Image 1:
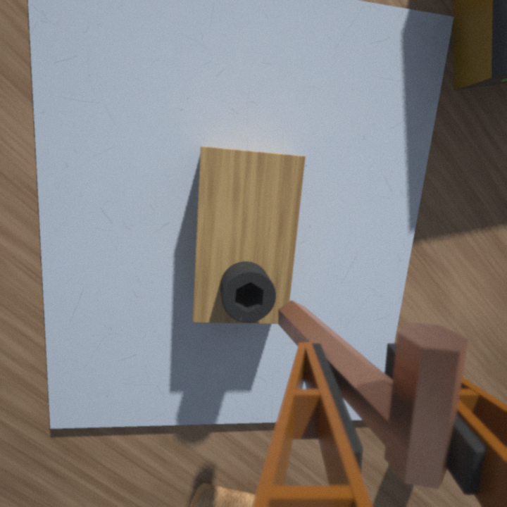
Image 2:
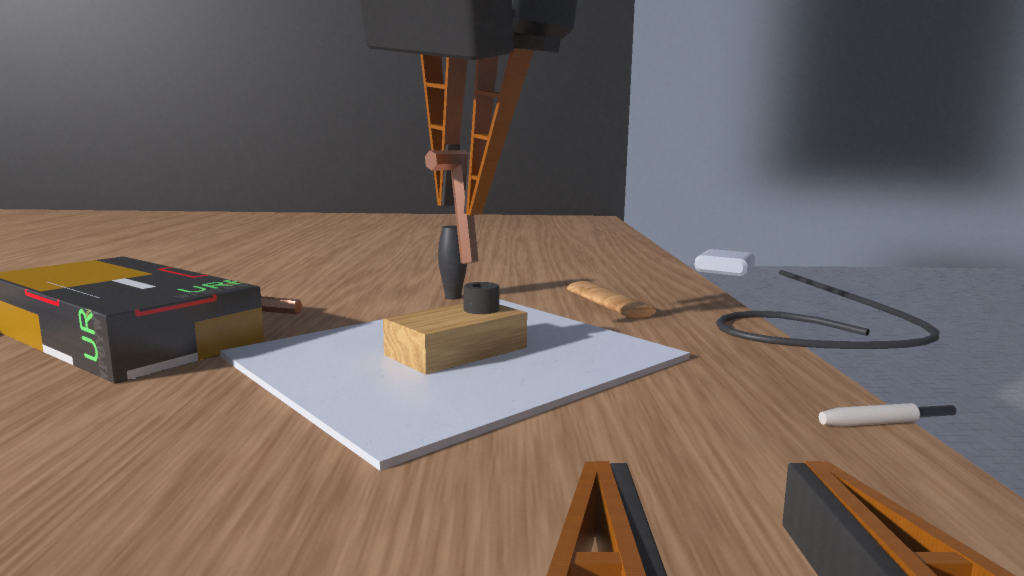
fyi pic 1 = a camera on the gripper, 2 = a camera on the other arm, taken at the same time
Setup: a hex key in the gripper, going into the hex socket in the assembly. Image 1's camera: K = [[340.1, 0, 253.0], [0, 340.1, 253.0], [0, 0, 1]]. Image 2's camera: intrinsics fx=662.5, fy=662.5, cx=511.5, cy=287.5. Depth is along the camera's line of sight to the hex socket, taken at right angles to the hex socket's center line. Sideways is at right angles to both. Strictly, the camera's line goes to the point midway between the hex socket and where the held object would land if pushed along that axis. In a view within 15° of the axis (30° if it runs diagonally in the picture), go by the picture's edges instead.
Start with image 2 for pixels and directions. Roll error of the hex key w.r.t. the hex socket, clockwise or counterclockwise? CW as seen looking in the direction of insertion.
Counterclockwise
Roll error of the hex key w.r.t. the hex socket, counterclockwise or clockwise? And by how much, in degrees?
Counterclockwise, 5°
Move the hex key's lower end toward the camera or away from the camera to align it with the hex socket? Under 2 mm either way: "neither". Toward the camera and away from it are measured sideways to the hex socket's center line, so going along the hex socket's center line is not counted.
Toward
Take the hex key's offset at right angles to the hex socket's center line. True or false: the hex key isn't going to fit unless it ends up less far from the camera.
True
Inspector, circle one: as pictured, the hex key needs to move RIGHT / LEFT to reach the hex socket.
Right
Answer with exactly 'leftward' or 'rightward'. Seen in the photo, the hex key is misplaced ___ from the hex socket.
leftward
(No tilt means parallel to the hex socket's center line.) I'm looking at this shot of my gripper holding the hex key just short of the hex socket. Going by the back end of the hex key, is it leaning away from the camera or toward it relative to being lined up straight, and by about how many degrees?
Away from the camera, 7°
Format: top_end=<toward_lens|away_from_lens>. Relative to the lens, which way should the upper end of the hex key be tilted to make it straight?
top_end=toward_lens
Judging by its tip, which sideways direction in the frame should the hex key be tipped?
Left
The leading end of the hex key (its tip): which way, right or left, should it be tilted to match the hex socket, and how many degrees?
Left, 6°
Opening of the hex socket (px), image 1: [249, 297]
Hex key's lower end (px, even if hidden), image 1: [290, 314]
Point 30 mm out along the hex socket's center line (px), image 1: [265, 341]
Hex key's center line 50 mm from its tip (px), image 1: [413, 434]
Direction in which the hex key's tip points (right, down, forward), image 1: [-0.30, -0.22, 0.93]
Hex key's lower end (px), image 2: [469, 262]
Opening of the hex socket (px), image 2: [481, 285]
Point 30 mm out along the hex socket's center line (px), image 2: [481, 224]
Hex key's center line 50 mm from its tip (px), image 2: [459, 162]
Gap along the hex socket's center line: 9.4 mm
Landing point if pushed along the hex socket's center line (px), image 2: [469, 281]
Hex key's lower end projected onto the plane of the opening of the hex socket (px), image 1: [283, 302]
